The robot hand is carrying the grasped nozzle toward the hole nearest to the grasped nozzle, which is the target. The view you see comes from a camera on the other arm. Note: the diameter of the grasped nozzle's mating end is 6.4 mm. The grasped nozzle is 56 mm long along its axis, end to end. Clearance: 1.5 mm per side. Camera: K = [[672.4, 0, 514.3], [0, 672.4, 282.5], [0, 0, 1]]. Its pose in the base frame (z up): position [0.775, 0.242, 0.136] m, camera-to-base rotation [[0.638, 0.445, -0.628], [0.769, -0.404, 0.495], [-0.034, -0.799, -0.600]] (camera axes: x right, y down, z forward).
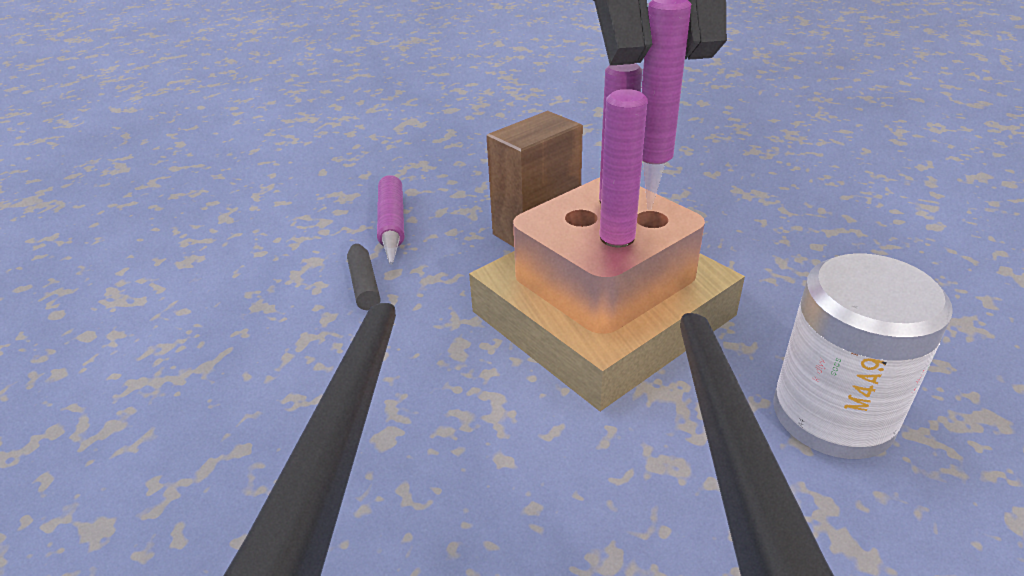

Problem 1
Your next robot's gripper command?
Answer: It's lined up and straight, so slide it straight in.

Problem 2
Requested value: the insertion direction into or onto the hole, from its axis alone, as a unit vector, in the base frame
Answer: [0.00, 0.00, -1.00]

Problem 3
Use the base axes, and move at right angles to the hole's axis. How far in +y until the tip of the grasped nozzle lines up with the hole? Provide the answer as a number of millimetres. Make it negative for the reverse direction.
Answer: 0.2

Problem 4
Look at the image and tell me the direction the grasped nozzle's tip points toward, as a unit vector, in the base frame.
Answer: [0.00, 0.00, -1.00]

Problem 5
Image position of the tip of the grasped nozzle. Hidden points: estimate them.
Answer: (649, 208)

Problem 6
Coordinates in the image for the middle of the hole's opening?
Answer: (651, 219)

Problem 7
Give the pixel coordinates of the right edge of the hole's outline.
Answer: (668, 220)

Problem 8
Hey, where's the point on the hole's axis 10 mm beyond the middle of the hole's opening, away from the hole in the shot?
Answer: (654, 188)

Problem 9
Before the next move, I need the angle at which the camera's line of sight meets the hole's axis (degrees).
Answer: 59°

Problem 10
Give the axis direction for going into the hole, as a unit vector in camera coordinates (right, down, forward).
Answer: [0.03, 0.80, 0.60]

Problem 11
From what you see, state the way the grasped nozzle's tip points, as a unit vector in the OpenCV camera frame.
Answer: [0.03, 0.80, 0.60]

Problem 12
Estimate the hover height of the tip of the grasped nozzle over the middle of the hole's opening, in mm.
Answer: 3.1 mm

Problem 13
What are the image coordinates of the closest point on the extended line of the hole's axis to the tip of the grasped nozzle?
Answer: (652, 209)

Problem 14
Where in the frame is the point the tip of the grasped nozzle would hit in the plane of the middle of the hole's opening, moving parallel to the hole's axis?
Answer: (648, 218)

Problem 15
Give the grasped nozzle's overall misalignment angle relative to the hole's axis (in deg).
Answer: 0°
